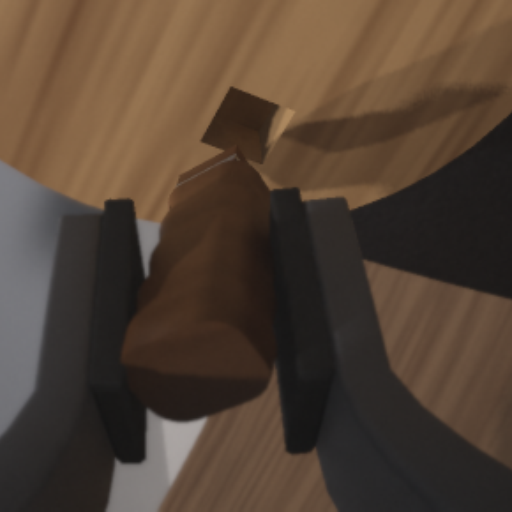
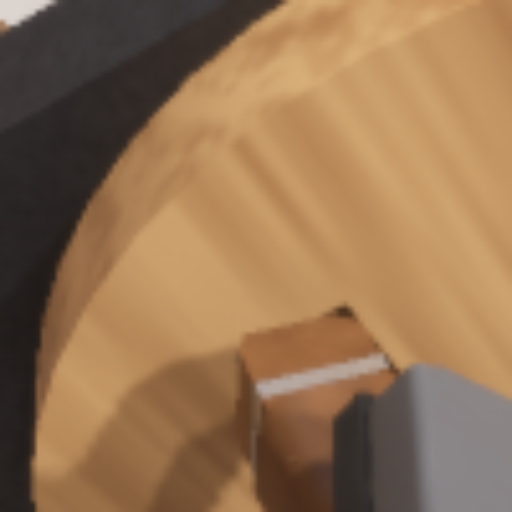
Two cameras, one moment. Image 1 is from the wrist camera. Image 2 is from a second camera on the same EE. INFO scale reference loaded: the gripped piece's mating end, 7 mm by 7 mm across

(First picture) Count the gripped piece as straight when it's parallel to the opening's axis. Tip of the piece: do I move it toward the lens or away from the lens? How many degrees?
Toward the lens, 13°

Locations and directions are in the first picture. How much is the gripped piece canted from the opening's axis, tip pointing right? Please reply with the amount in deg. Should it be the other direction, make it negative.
4

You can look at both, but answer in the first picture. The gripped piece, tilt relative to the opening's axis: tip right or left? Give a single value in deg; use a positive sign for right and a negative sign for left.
4

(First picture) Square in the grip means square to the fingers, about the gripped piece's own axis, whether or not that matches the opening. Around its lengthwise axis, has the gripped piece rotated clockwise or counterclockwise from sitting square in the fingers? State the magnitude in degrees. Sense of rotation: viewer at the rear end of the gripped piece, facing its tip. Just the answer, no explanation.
Counterclockwise, 29 degrees

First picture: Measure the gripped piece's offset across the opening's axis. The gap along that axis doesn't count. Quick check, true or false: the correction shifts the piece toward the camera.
True

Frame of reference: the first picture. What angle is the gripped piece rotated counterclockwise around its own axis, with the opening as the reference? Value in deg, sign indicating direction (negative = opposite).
-32

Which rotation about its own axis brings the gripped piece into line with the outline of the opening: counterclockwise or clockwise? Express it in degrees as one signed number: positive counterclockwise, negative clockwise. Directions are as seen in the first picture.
32
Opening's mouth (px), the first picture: [247, 126]
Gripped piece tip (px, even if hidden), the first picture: [226, 179]
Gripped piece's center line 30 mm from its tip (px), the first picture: [198, 354]
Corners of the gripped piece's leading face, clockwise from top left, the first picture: [193, 171], [234, 149], [259, 186], [218, 208]
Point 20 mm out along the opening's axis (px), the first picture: [258, 254]
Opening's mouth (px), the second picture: [320, 369]
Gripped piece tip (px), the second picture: [285, 356]
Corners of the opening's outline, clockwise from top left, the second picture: [232, 359], [346, 302], [404, 377], [296, 429]
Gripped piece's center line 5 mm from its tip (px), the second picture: [318, 420]
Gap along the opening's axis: 3.3 mm
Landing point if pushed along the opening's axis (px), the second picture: [279, 317]
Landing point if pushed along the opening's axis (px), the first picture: [225, 161]

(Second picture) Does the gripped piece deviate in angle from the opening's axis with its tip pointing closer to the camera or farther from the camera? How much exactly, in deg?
Closer, 5 degrees

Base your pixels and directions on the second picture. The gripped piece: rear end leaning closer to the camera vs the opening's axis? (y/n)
No
